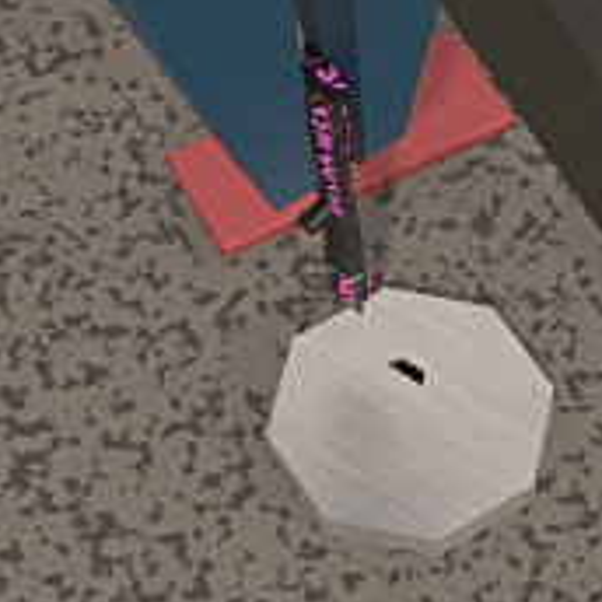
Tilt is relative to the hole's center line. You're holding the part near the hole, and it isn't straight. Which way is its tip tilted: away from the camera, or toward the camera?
away

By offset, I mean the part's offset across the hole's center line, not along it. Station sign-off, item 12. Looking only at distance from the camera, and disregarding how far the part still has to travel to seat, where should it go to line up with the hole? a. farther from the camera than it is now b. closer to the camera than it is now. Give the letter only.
b

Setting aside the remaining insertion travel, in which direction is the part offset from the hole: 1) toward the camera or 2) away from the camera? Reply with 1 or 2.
2

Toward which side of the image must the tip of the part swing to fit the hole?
Left

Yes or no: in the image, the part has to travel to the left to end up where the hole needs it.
No
